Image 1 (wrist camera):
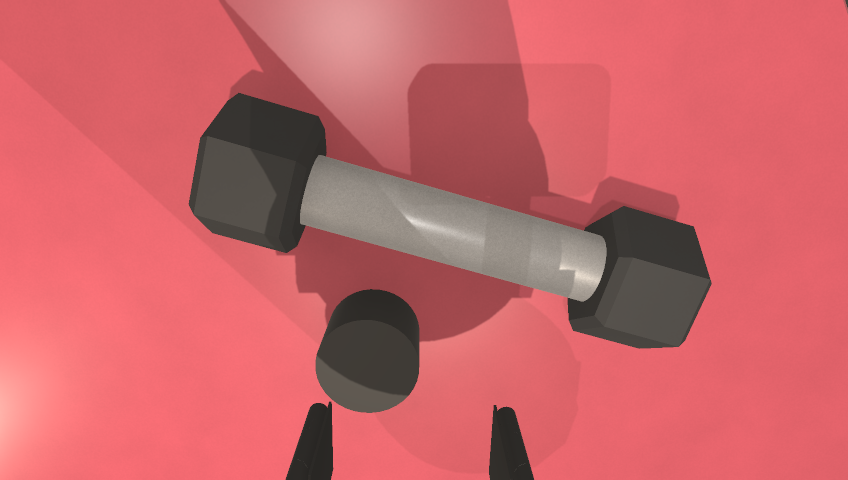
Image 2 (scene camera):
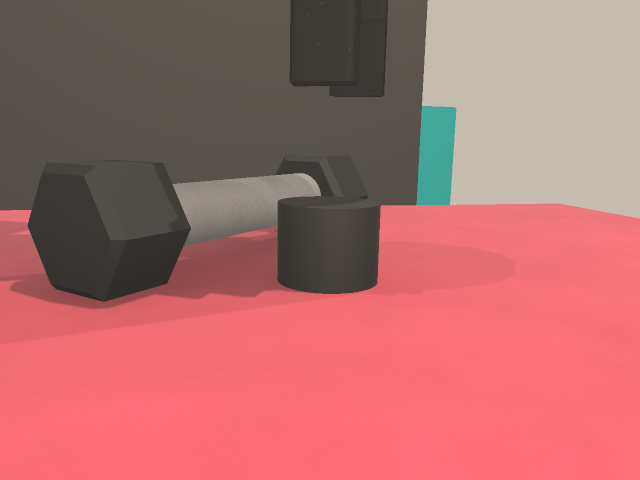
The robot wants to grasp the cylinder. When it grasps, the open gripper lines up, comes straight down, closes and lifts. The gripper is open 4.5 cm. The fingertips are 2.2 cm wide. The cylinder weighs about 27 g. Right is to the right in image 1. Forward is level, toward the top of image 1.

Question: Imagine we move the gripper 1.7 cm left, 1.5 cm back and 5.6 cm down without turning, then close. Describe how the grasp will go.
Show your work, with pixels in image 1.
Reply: Open fingertips: [313, 379] and [428, 382]
Their height above the table: 1.2 cm
Way in: clear.
The fingers overlap it by 1.7 cm from their tips.
Width at the pads: 3.5 cm
Once gripped, the pads press on it about 10° from head-on.
Weight: about 27 g
Center of mass: [370, 348], 1.2 cm horizontally from the middle of where it's gripped
The pads can hold that.
Answer: It's held firmly, and lifts cleanly.

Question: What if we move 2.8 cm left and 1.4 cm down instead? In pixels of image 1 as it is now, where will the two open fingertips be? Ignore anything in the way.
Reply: [248, 407] and [394, 409]

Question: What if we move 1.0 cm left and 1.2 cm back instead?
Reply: [298, 471] and [453, 474]

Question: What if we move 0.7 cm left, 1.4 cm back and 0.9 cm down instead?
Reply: [315, 457] and [462, 460]

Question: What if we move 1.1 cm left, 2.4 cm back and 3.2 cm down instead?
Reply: [318, 437] and [445, 439]

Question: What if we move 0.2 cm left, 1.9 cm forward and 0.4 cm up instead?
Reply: [317, 383] and [486, 387]

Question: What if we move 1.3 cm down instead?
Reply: [339, 408] and [485, 411]

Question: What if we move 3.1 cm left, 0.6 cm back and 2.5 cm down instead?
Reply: [251, 406] and [388, 408]
